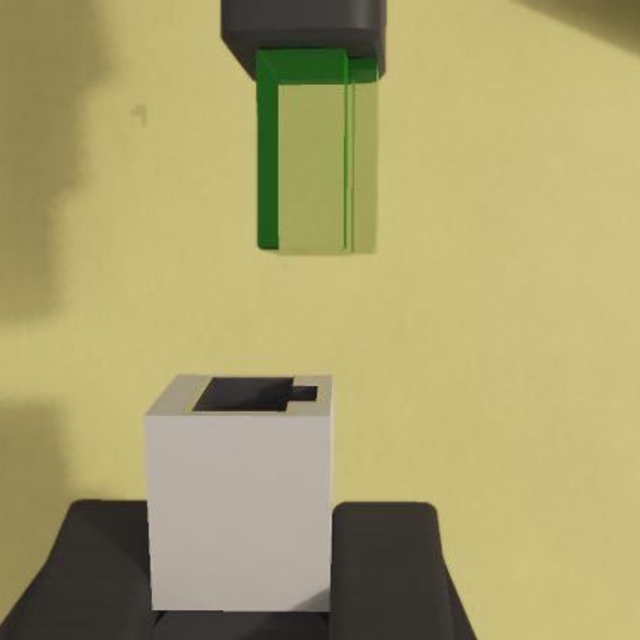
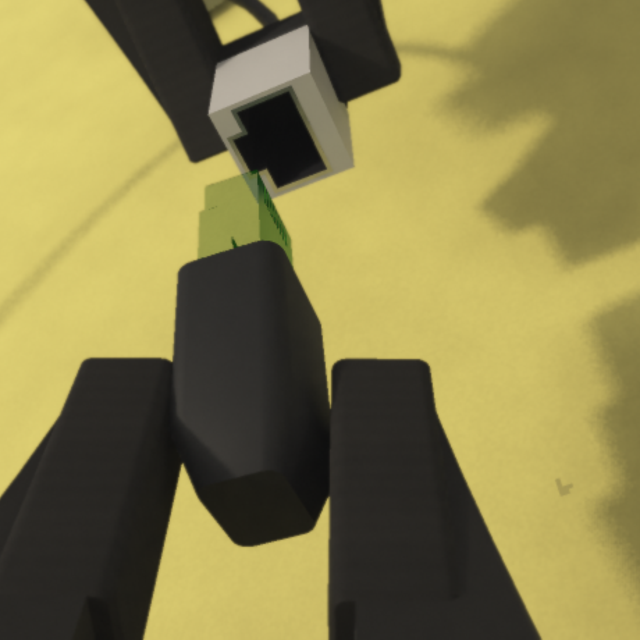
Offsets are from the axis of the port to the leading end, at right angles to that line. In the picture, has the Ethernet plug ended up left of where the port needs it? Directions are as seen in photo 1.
No

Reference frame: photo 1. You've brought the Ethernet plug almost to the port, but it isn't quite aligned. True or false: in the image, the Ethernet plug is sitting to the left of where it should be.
False

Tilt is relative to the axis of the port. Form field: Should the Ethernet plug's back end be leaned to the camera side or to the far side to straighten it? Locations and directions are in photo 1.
The back end should be leaned 8° to the camera side.

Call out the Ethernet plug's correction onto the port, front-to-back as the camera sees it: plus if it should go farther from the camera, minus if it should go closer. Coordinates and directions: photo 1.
-1.2 mm
